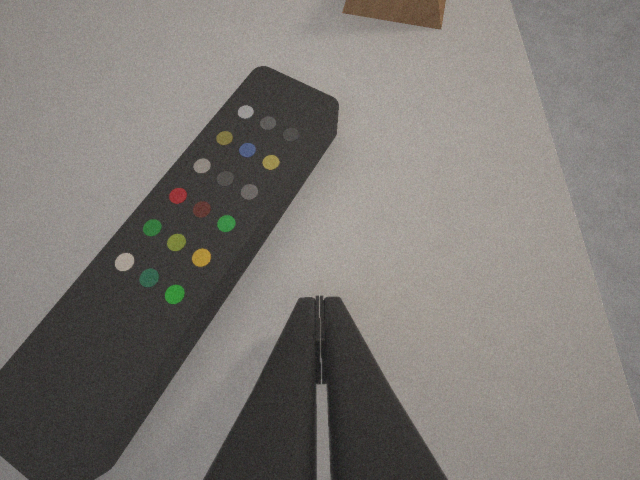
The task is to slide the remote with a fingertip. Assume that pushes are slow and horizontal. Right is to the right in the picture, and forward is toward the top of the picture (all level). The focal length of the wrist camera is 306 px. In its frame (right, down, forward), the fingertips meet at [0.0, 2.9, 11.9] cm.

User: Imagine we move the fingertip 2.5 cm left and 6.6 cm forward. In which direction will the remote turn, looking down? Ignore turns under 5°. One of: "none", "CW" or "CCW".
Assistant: CCW

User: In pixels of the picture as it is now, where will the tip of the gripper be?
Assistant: [264, 166]

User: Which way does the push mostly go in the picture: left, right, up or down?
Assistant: up
